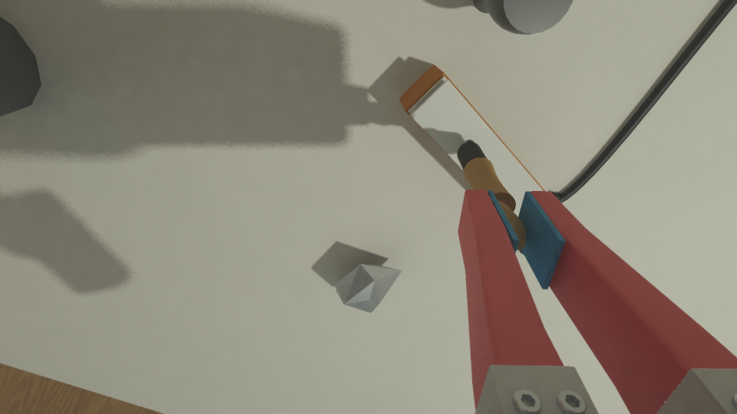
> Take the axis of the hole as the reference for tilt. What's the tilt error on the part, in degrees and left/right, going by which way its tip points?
3° right
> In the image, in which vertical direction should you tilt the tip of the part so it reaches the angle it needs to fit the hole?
Down
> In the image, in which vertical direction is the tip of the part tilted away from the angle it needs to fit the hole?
Up
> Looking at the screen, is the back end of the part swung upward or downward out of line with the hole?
downward
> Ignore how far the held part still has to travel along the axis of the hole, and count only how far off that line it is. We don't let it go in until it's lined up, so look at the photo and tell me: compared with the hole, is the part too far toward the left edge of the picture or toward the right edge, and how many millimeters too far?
Toward the left edge, 3 mm
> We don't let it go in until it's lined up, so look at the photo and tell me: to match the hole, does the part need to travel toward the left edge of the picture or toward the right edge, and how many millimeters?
Toward the right edge, 3 mm
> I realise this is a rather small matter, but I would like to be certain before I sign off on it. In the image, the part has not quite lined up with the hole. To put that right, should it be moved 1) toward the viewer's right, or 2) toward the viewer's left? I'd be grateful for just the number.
1
